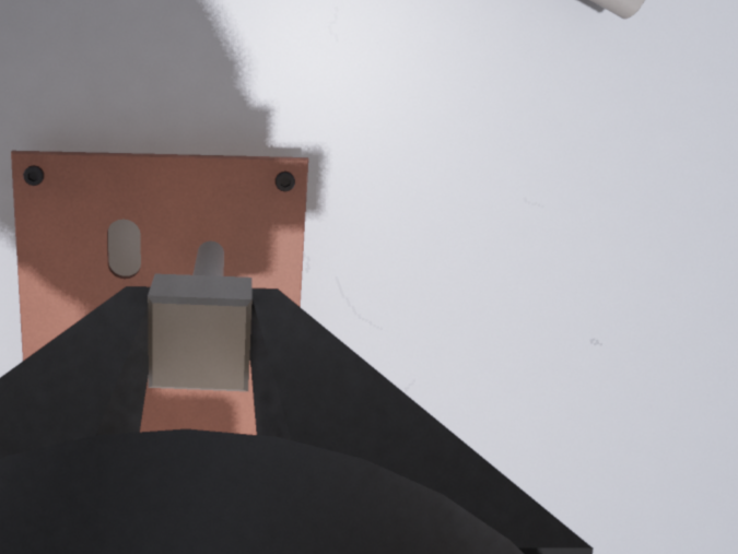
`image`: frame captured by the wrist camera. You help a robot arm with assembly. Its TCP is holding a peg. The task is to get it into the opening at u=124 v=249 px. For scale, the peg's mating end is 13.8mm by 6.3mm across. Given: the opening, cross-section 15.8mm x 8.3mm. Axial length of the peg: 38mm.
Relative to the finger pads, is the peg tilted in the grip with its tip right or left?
Right
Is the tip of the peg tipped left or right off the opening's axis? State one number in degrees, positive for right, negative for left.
2
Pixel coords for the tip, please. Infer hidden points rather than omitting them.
[210, 267]
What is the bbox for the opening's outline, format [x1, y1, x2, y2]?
[107, 219, 140, 278]
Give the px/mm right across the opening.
4.1
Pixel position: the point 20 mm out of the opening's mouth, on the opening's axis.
[111, 283]
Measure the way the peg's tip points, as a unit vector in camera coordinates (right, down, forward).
[0.03, -0.26, 0.96]
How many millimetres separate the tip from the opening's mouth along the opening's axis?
6.5 mm
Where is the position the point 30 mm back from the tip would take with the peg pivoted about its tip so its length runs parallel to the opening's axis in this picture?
[207, 327]
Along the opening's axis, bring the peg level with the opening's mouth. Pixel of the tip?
[211, 256]
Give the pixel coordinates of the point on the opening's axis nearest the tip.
[120, 259]
